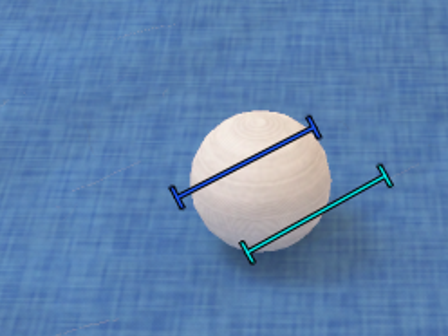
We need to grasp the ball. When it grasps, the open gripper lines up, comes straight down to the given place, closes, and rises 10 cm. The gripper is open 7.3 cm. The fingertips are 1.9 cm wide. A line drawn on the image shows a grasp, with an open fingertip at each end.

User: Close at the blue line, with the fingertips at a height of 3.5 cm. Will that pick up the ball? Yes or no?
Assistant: Yes
